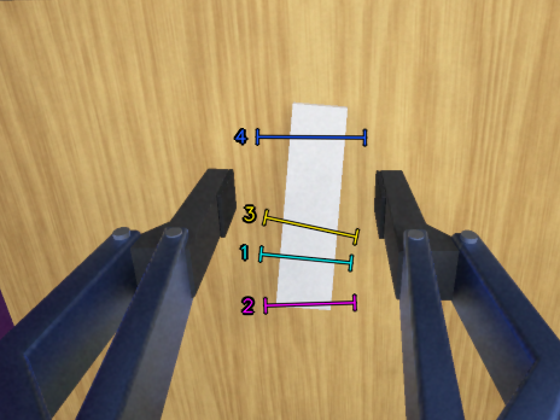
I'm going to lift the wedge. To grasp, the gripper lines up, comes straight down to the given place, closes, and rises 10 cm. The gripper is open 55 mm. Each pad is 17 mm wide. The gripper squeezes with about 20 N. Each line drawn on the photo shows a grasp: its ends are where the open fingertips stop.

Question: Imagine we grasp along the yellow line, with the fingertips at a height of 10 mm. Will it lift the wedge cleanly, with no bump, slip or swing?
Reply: Yes
